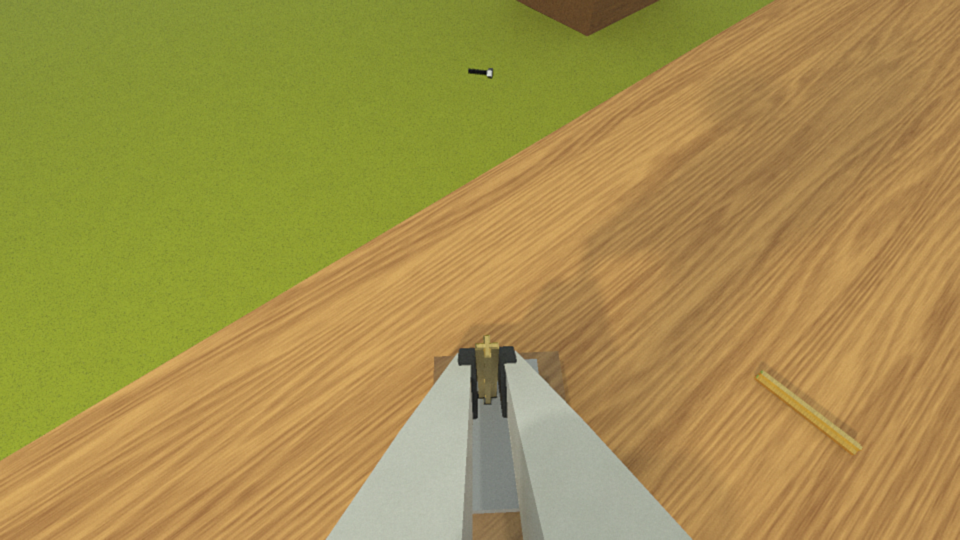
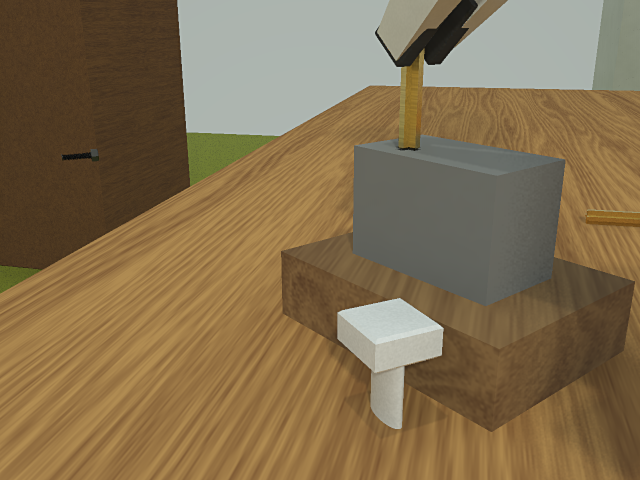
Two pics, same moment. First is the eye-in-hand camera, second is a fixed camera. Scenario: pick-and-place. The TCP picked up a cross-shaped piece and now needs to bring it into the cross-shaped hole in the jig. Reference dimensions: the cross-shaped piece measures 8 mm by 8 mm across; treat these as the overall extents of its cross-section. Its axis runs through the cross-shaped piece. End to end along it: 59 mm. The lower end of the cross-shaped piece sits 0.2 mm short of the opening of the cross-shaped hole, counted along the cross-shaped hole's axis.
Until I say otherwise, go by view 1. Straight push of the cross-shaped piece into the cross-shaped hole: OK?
Yes. It's lined up and straight, so push it straight in.
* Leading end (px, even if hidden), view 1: (487, 394)
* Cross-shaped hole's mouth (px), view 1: (487, 394)
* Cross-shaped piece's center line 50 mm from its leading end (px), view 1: (487, 355)
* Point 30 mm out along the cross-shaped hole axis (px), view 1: (486, 373)
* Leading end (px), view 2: (408, 147)
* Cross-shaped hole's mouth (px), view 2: (408, 148)
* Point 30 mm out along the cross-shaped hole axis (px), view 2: (411, 59)
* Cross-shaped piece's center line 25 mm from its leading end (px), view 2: (412, 74)
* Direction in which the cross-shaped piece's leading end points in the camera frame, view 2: [0.00, 0.95, 0.32]
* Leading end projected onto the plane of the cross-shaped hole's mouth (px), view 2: (408, 148)
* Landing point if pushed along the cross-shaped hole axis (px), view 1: (487, 394)
